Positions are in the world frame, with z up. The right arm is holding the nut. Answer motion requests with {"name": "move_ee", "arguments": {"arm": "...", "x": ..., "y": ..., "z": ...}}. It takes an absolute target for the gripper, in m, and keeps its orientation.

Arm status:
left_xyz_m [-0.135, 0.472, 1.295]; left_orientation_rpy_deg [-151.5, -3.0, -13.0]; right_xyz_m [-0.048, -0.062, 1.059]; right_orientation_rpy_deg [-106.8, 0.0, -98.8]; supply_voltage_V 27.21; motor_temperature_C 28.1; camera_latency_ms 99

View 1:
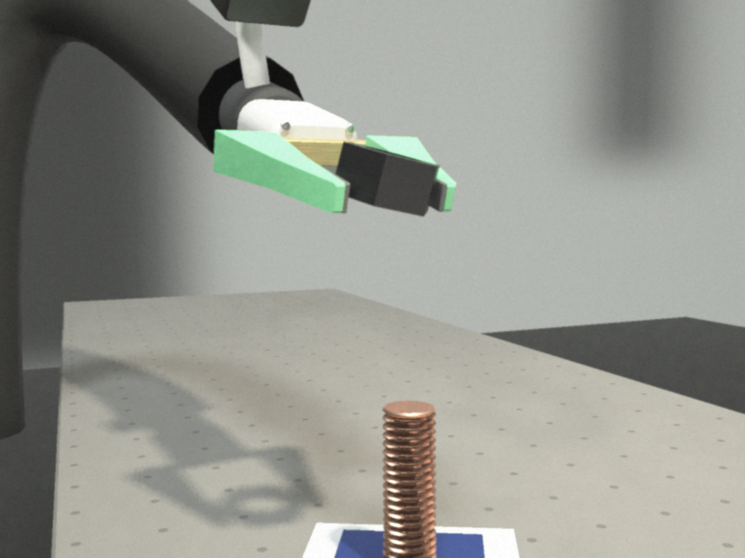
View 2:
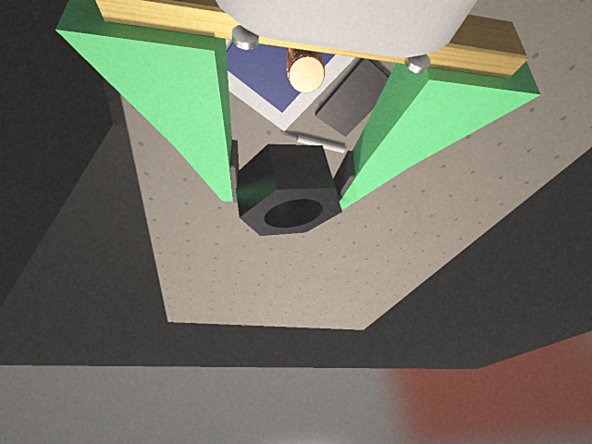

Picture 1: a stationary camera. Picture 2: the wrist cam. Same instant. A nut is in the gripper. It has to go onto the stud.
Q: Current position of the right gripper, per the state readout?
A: [-0.048, -0.062, 1.059]
